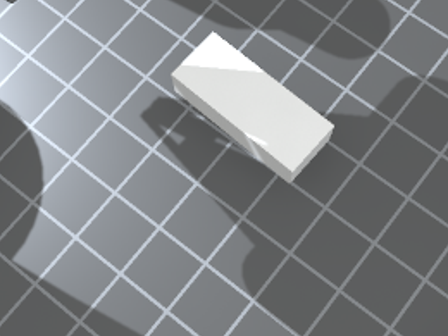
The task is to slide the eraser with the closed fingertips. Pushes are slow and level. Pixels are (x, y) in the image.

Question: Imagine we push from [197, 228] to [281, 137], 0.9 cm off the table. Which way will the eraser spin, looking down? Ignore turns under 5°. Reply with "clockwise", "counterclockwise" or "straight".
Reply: counterclockwise
